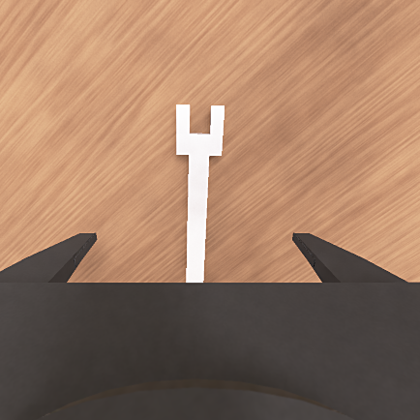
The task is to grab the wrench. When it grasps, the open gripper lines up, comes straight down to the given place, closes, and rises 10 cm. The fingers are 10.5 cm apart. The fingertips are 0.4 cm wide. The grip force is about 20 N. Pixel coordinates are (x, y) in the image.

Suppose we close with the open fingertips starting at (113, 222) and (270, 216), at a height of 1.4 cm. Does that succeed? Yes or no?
No
